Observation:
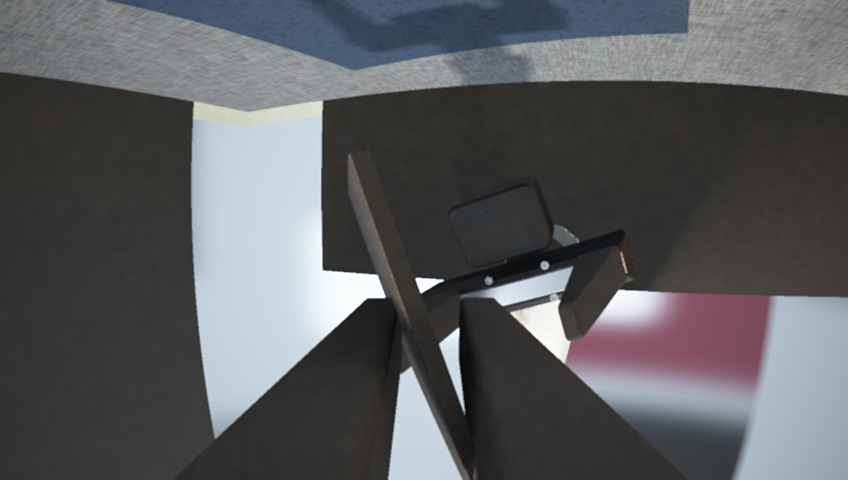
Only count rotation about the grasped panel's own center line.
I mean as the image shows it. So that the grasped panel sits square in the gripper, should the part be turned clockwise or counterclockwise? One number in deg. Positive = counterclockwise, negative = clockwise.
-19
